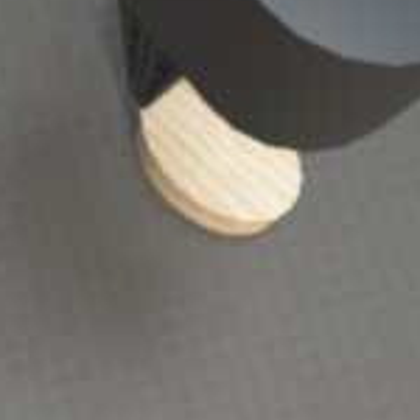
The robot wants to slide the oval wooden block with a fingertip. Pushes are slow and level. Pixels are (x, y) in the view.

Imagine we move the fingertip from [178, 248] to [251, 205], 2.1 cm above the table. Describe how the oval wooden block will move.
It slides, and turns counterclockwise by about 25° (seen from above).
